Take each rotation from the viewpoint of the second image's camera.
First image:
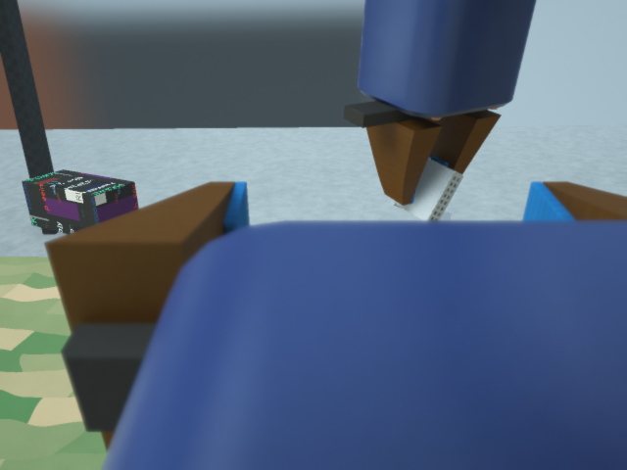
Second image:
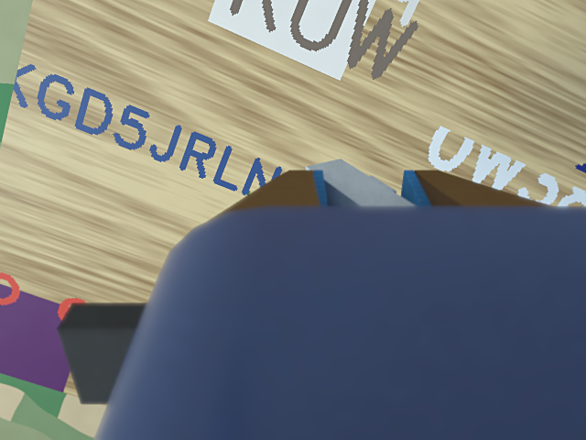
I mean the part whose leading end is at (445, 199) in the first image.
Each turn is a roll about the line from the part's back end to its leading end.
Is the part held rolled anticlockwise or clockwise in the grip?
anticlockwise
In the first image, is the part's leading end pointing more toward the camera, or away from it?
toward
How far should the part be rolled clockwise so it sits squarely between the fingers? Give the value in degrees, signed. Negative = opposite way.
28
